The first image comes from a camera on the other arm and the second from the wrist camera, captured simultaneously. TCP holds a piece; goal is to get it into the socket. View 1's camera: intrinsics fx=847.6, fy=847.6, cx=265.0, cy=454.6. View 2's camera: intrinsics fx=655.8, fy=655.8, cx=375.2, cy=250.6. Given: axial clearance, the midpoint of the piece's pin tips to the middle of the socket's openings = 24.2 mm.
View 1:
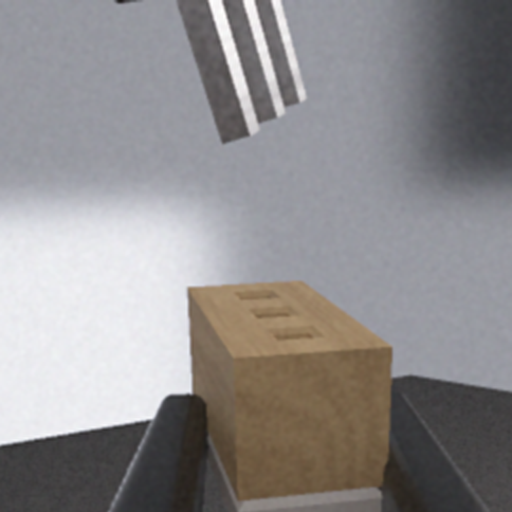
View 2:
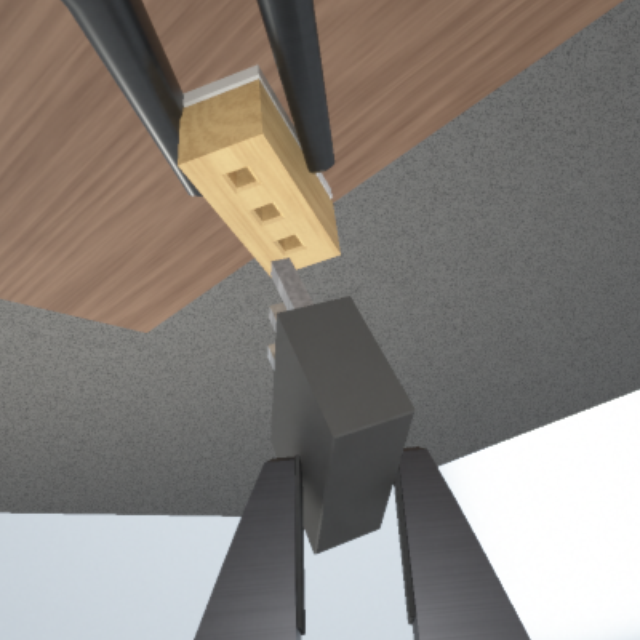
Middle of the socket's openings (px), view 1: [273, 312]
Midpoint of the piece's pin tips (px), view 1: [268, 119]
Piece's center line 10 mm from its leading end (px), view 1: [243, 35]
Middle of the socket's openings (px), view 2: [267, 214]
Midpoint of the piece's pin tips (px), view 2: [277, 309]
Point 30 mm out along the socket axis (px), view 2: [275, 329]
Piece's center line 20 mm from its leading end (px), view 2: [313, 387]
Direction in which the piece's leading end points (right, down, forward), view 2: [-0.42, -0.64, 0.64]
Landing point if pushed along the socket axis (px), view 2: [271, 220]
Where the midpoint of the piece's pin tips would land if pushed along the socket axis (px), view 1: [270, 309]

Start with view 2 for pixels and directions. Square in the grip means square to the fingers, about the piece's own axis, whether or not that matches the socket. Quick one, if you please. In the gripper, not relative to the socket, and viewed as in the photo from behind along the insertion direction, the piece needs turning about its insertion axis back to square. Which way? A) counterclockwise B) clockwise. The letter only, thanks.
A

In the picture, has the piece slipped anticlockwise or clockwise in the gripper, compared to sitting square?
clockwise

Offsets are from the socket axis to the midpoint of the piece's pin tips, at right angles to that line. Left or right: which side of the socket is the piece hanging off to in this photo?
right

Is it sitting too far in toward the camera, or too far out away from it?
Too far out away from it

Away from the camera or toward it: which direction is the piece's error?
Away from the camera.

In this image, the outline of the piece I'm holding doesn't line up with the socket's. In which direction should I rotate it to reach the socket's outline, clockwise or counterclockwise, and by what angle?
Counterclockwise, 28.8°.

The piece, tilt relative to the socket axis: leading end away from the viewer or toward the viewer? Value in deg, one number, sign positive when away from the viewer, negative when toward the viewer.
7.3

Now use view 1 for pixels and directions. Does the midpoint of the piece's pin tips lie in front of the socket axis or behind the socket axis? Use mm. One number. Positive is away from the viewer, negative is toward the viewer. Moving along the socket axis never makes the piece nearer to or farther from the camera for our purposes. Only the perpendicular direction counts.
2
